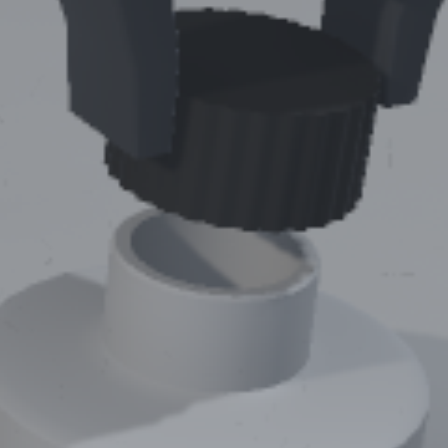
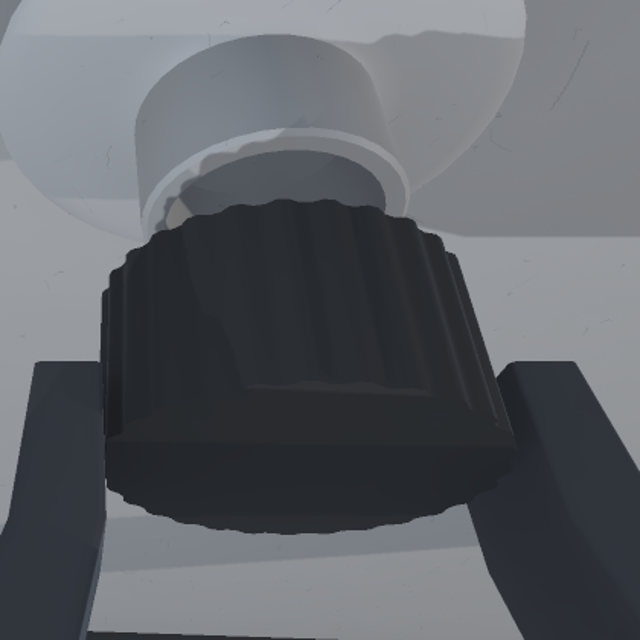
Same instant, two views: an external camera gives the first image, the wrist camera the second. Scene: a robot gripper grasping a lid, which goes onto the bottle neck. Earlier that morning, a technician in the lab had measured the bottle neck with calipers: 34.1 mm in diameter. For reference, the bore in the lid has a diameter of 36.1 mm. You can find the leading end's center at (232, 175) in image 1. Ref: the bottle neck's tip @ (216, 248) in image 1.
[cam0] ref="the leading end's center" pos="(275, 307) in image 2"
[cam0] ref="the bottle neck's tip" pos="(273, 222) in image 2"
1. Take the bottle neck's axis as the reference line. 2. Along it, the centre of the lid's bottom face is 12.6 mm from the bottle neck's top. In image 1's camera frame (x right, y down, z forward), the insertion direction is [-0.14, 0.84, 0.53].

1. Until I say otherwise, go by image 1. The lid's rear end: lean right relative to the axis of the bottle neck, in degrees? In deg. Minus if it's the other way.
2

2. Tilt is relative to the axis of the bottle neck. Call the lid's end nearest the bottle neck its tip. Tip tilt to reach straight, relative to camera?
2° away from the camera.

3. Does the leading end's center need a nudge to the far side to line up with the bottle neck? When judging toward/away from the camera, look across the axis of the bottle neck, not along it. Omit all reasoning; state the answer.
no

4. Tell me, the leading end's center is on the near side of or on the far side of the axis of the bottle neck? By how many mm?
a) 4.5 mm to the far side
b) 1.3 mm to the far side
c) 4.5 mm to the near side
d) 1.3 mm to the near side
b

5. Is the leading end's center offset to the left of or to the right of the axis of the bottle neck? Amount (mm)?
right, 1.3 mm

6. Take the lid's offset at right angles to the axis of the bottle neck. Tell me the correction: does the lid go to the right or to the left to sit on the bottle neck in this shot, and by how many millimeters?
To the left, 1.3 millimeters
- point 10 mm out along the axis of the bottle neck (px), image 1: (222, 192)
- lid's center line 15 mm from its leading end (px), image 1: (246, 88)
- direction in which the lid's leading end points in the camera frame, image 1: [-0.18, 0.85, 0.50]
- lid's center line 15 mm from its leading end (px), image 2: (291, 428)
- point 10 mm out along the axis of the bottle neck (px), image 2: (287, 288)
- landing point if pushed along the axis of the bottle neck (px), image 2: (258, 223)
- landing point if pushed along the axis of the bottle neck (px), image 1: (225, 245)

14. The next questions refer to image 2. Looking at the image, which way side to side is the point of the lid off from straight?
Right

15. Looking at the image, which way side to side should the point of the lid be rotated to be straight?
Left
